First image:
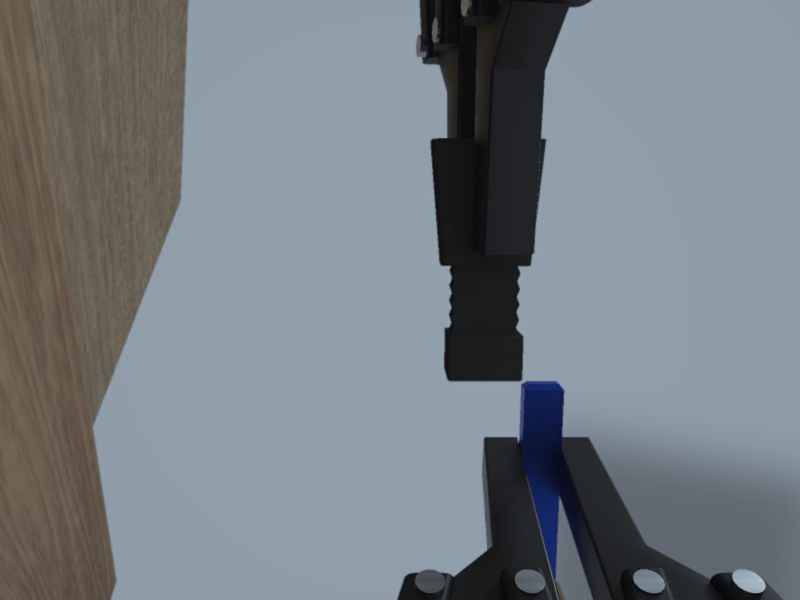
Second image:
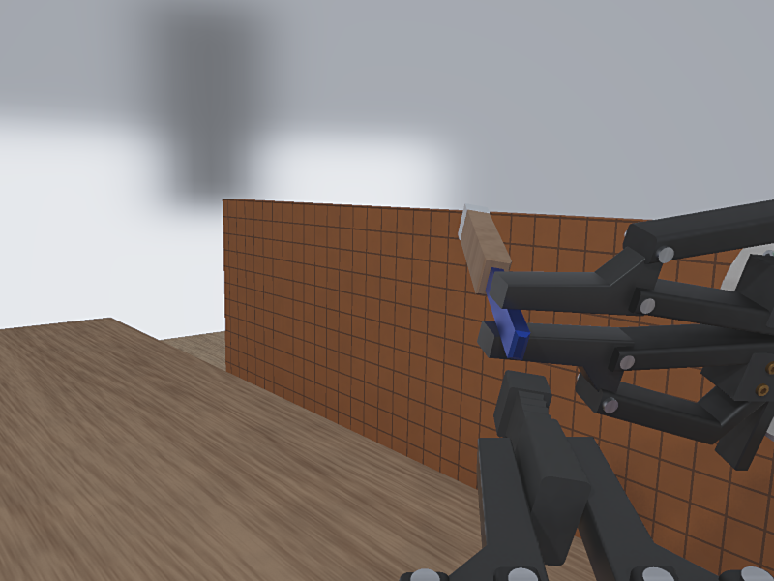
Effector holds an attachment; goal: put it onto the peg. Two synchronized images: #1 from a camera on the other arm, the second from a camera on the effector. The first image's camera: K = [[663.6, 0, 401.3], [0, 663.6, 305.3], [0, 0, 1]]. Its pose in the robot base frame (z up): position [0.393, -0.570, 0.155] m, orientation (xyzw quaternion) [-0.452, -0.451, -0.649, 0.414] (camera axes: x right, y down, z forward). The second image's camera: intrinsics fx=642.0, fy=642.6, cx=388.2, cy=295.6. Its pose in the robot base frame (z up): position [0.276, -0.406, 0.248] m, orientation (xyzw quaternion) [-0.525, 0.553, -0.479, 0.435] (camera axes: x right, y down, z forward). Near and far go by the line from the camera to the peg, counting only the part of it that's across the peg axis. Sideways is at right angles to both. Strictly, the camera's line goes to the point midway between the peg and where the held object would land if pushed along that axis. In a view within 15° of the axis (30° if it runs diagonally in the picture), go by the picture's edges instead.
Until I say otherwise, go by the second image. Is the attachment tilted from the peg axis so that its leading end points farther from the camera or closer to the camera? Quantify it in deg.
1° farther
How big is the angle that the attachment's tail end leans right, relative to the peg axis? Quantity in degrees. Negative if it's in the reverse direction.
-1
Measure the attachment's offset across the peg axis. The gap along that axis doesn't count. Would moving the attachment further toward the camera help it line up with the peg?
Yes
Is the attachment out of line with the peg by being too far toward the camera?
No
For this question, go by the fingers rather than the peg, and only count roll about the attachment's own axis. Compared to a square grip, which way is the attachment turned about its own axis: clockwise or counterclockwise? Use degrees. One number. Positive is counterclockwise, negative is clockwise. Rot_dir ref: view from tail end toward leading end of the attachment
-11
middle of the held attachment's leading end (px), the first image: (481, 375)
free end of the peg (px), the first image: (542, 382)
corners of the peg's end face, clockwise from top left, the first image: (527, 380), (556, 381), (558, 383), (528, 383)
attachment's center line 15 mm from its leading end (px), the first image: (483, 299)
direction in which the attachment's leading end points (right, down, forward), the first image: [0.00, 0.99, 0.15]
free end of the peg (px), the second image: (519, 347)
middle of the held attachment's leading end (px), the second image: (519, 396)
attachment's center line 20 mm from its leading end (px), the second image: (531, 444)
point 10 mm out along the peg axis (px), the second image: (526, 367)
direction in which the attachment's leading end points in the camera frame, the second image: [0.04, -0.39, 0.92]
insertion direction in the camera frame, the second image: [0.01, -0.39, 0.92]
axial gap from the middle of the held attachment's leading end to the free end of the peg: 2 mm
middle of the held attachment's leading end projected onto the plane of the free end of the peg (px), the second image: (517, 391)
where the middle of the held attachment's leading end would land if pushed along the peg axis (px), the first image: (481, 386)
